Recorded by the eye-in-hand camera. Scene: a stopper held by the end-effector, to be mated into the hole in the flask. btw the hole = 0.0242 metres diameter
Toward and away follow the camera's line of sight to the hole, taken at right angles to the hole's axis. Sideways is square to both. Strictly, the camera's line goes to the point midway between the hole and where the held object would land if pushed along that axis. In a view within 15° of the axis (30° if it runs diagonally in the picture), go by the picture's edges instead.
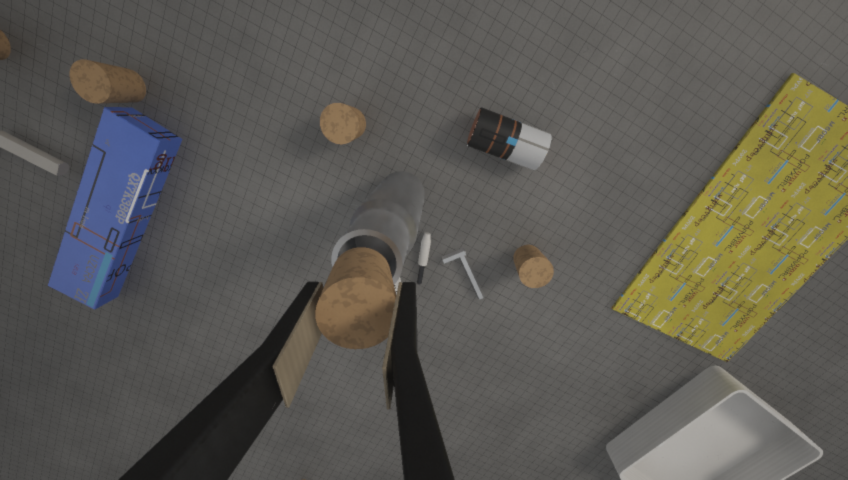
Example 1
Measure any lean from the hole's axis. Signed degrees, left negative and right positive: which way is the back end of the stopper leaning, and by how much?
+9°
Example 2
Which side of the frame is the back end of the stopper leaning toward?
Right
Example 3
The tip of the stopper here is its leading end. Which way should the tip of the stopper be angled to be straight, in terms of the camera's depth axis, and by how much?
Toward the camera, 6°
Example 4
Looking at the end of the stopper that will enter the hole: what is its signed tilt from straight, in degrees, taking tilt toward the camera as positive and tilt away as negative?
-6°
